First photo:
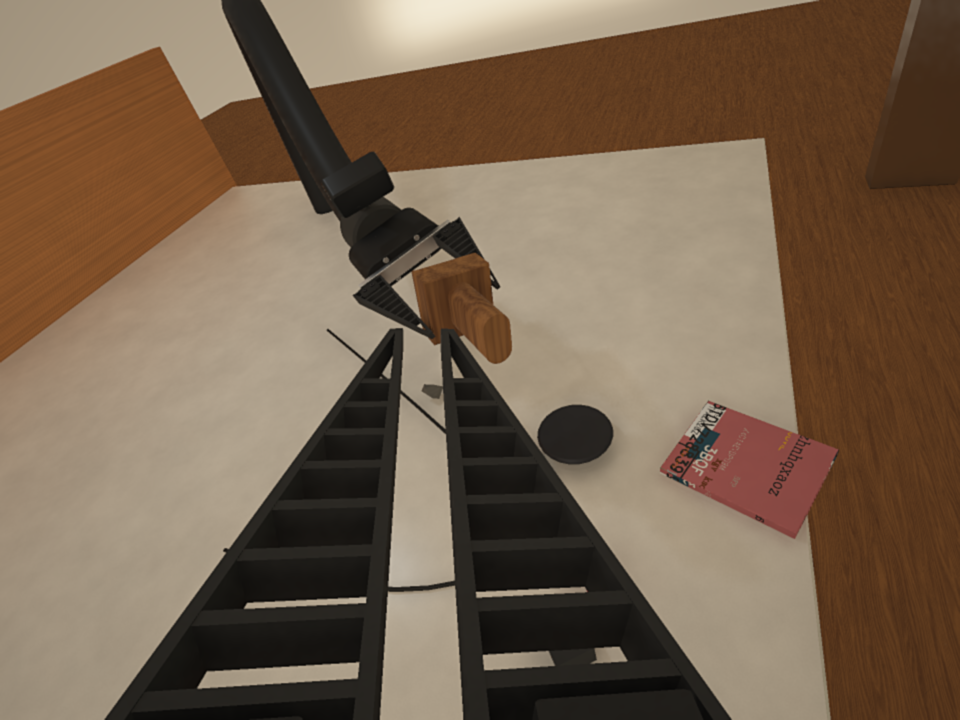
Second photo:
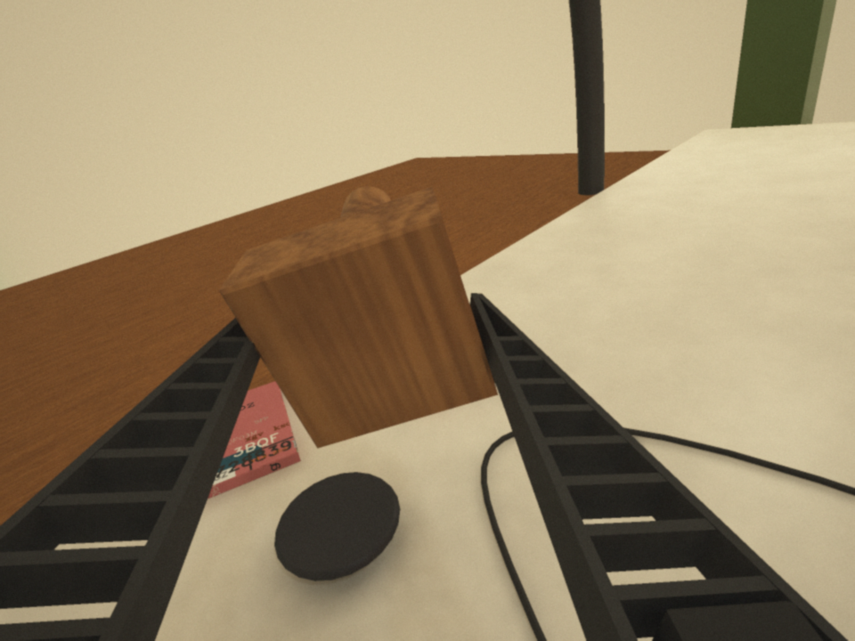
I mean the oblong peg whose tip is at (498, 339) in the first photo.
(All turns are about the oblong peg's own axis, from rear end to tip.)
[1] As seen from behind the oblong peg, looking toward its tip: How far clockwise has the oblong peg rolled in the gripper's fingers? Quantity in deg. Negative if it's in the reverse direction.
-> -21
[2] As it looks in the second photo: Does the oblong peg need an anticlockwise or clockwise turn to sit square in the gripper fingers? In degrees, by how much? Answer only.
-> clockwise, 21 degrees
